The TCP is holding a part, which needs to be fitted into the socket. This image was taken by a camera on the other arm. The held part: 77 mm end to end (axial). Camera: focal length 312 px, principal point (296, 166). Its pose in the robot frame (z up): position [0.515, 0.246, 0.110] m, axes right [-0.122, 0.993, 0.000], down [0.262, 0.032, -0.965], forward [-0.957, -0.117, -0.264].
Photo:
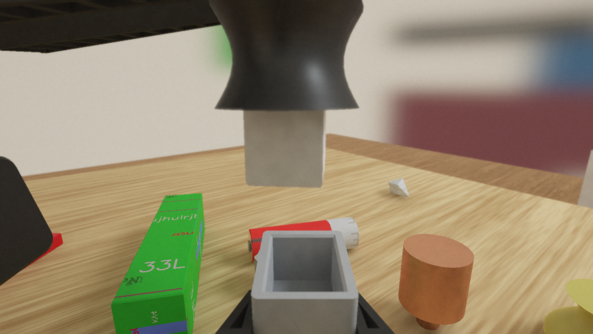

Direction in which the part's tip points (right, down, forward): [0.00, 0.98, 0.21]
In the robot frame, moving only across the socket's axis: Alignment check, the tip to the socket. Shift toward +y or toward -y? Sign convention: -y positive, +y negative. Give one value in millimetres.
-4.0
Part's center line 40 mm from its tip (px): (289, 27)
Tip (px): (290, 175)
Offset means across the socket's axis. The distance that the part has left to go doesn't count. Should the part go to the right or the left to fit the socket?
It should go to the right.
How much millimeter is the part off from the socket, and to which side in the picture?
4.0 mm to the left
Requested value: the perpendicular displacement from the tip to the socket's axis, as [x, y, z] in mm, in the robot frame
[-0.6, 4.0, 0.0]
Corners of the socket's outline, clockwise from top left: (272, 235), (332, 235), (344, 289), (264, 289)
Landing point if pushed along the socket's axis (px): (290, 259)
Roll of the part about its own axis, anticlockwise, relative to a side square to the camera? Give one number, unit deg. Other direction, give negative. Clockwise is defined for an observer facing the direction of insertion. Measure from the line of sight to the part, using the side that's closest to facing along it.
-8
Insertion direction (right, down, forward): [0.00, 0.95, 0.31]
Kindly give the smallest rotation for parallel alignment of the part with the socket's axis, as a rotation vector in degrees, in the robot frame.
[-1, 6, 0]
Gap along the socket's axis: 28.3 mm
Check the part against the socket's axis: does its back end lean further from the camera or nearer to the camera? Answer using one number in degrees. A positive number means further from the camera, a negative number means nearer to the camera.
+6
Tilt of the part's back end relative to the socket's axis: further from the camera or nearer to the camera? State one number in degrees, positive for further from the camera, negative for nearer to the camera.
+6
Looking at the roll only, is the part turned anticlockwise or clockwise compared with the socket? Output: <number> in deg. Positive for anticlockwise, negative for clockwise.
-6
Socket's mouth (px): (303, 258)
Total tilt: 6°
